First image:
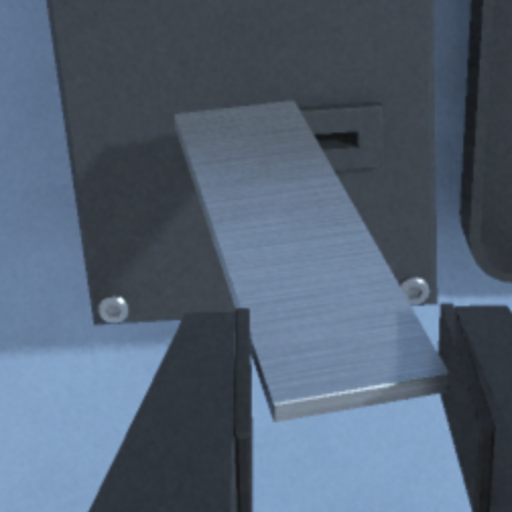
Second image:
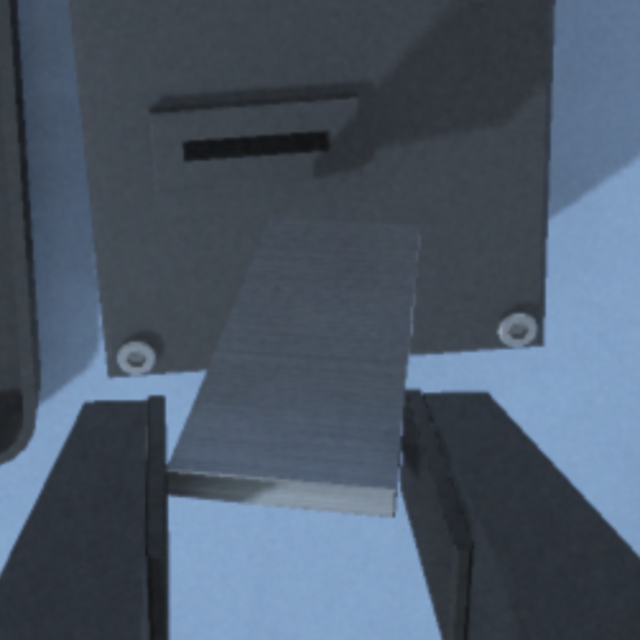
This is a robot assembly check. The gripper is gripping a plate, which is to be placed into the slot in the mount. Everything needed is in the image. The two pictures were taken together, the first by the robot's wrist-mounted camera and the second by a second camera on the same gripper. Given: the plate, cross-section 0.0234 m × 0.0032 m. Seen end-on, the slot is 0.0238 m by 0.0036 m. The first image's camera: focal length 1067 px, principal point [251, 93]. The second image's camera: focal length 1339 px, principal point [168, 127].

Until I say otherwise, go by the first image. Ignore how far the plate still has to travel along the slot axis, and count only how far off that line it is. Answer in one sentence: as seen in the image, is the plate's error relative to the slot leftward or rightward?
Its error is leftward.
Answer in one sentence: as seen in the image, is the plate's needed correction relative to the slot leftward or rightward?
Its needed correction is rightward.
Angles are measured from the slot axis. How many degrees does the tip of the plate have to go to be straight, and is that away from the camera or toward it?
6.2°, away from the camera
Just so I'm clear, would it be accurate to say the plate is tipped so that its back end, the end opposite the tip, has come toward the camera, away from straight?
No
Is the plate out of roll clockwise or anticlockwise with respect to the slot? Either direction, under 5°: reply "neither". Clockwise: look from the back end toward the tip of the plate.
neither
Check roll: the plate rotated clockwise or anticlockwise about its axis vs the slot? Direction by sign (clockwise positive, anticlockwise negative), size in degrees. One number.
2.7
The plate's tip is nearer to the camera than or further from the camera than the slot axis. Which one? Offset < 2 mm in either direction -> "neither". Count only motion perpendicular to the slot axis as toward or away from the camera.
nearer
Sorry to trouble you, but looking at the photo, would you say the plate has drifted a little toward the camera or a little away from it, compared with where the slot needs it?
toward
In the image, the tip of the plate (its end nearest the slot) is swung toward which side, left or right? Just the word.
left
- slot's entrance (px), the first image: [300, 143]
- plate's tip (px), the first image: [235, 114]
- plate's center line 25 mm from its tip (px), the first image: [264, 180]
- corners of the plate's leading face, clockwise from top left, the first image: [174, 113], [293, 99], [293, 114], [175, 128]
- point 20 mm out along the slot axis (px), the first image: [304, 185]
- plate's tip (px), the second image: [344, 230]
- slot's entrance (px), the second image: [256, 146]
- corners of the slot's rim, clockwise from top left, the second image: [182, 141], [329, 130], [330, 150], [183, 161]
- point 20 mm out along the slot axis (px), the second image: [267, 197]
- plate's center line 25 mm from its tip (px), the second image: [329, 290]
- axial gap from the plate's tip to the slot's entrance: 1.0 cm
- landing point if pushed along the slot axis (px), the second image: [335, 204]
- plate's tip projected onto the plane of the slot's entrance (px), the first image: [236, 95]
